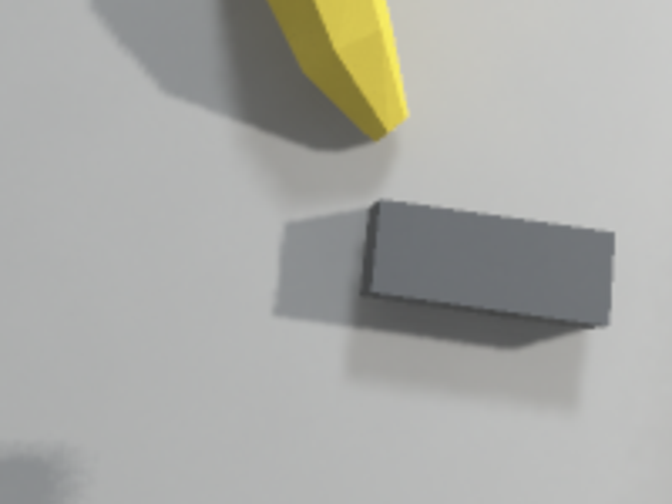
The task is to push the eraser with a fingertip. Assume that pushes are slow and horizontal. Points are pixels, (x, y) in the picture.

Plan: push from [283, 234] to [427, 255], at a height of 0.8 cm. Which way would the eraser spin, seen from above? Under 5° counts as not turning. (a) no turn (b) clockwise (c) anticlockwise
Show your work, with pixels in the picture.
In the picture, it goes mostly right.
The center of mass is at [485, 264].
The push's line passes through the center of mass.
Pushing right, through the center of mass, slides it with almost no turn.
Answer: a
